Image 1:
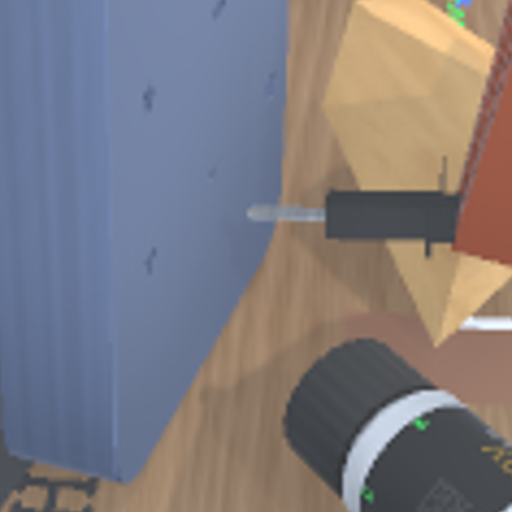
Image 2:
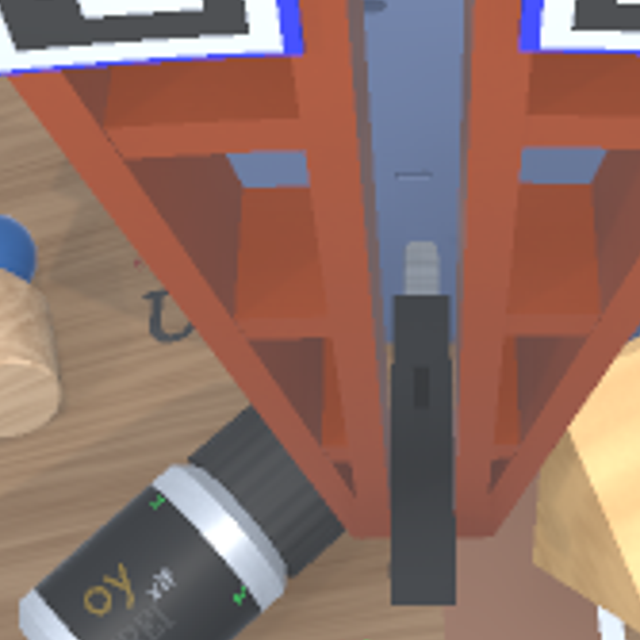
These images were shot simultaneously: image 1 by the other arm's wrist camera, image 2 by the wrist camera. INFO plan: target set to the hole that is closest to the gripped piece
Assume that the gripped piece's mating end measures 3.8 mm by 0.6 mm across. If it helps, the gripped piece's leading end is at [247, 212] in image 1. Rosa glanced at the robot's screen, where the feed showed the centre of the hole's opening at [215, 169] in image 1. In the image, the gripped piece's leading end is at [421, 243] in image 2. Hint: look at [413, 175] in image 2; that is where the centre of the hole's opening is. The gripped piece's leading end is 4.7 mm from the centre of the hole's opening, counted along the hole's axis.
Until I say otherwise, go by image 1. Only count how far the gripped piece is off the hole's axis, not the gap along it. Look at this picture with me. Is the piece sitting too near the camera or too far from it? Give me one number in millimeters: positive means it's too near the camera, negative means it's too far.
-4.1 mm
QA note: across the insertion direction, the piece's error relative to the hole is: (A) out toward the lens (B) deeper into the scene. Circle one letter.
B
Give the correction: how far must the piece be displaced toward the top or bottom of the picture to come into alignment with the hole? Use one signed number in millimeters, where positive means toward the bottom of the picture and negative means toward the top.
-5.1 mm
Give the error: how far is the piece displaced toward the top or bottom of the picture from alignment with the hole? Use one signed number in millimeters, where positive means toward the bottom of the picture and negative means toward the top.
+5.1 mm
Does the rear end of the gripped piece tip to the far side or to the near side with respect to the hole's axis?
Far side
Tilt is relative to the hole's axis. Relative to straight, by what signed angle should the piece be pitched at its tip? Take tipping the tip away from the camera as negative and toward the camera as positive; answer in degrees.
-8°
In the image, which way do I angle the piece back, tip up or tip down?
Tip up
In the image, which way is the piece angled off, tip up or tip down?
Tip down
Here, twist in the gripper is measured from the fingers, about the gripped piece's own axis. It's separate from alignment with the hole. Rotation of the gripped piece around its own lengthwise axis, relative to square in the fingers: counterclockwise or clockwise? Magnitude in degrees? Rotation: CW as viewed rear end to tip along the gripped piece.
Hard to tell from this view: somewhere between 21 degrees clockwise and 17 degrees counterclockwise. A closer look or another angle would help.
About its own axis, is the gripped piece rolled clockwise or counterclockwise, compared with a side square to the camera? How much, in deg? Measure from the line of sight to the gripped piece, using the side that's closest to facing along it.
Unclear from this view: probably between 23 degrees clockwise and 52 degrees counterclockwise. I'd look again from closer, or from another side.
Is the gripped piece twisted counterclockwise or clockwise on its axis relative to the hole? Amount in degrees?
Can't tell exactly from this view: probably between 33 degrees clockwise and 5 degrees counterclockwise. I'd look again from closer, or from another side.
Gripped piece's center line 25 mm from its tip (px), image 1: [423, 216]
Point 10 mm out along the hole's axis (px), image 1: [283, 182]
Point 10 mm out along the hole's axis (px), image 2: [395, 238]
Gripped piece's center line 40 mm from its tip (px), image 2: [422, 519]
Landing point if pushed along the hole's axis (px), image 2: [429, 214]
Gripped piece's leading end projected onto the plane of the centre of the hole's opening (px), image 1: [216, 205]
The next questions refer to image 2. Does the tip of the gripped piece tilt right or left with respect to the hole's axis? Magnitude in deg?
Left, 10 degrees
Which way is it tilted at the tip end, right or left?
left
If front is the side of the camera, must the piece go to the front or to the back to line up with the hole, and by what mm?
To the front, 5.9 mm.
